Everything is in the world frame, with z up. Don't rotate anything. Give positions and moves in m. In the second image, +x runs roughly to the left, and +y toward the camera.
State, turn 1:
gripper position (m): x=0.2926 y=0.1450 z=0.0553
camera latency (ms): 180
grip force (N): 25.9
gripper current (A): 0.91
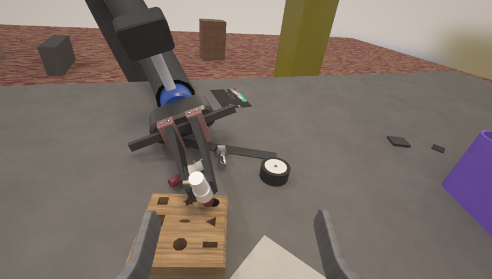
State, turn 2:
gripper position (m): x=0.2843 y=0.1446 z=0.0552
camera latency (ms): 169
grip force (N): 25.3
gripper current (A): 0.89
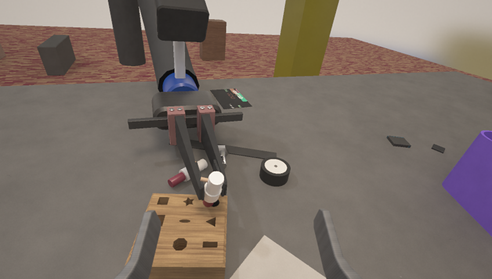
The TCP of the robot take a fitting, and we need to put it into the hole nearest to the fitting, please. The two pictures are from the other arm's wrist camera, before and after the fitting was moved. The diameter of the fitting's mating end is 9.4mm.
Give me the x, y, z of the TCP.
x=0.2843 y=0.1446 z=0.0552

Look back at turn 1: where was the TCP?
x=0.2926 y=0.1450 z=0.0553

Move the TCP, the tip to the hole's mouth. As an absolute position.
x=0.2794 y=0.1430 z=0.0531
